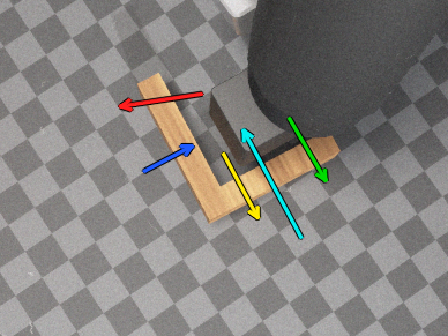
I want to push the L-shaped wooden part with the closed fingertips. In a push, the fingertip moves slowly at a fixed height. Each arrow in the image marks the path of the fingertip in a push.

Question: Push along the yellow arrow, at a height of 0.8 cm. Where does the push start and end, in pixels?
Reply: From [223, 153] to [257, 217]

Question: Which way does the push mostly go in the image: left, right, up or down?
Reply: down

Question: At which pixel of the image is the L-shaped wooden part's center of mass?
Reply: [225, 159]

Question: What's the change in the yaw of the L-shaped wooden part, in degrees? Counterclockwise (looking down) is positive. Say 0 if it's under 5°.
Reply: 0
